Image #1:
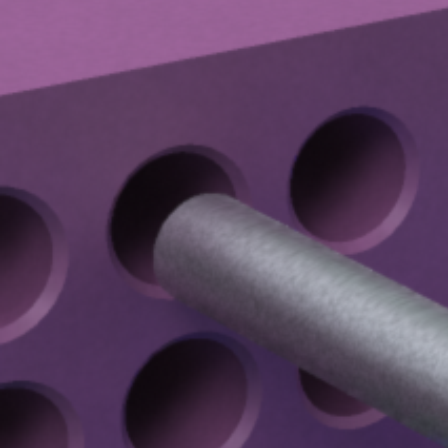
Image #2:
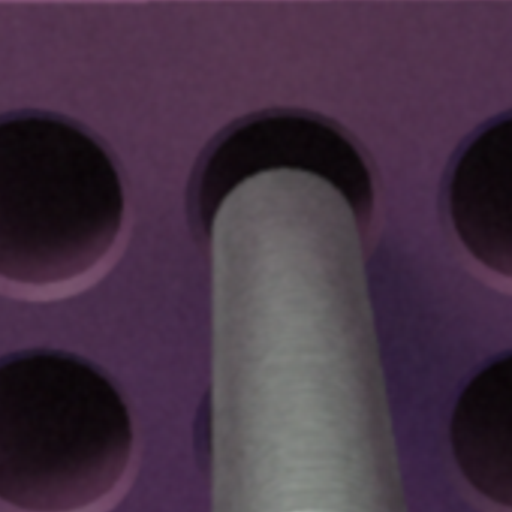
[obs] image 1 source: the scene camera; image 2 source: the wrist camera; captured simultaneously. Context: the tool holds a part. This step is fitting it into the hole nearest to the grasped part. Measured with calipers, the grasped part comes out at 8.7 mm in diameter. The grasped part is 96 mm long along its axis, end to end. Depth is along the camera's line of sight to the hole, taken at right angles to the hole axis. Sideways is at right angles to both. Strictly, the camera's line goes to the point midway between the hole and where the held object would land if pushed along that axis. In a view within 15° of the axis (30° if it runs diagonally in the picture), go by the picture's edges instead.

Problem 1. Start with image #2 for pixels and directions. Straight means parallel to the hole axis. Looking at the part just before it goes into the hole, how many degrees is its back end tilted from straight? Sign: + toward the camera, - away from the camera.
-2°
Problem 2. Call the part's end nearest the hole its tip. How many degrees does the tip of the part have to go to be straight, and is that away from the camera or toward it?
2°, away from the camera
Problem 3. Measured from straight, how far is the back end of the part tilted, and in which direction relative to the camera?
2°, away from the camera
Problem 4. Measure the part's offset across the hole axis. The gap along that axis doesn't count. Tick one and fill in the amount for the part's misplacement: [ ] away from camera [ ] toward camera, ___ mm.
Away from camera, 1.1 mm
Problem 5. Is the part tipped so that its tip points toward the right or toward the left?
Its tip points toward the left.
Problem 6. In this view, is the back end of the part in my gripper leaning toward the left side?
No
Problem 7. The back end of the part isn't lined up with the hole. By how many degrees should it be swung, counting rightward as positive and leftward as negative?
-5°
